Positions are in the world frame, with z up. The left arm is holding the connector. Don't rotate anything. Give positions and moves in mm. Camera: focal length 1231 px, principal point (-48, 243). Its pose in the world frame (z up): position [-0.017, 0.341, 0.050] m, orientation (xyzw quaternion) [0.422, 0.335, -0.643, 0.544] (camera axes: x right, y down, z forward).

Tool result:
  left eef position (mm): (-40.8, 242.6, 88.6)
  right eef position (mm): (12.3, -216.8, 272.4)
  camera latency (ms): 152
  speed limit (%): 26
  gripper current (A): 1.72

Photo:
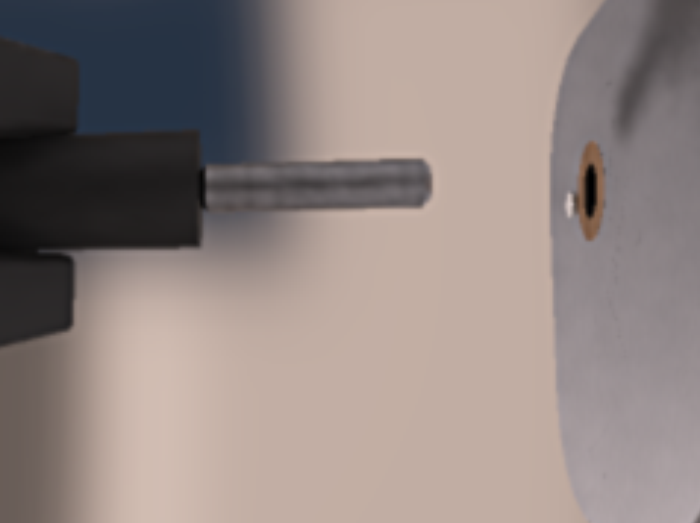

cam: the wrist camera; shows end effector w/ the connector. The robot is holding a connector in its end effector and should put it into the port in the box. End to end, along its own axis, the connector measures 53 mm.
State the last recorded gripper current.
1.72 A
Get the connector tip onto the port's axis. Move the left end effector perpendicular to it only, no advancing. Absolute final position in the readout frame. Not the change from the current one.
(-40.2, 242.0, 88.7)
